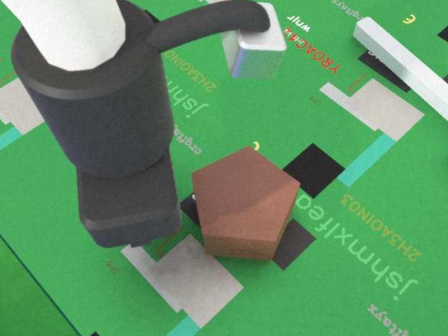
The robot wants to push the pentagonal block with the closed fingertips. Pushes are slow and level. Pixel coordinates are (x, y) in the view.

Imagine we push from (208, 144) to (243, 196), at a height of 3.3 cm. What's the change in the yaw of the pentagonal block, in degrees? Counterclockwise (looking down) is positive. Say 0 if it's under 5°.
0
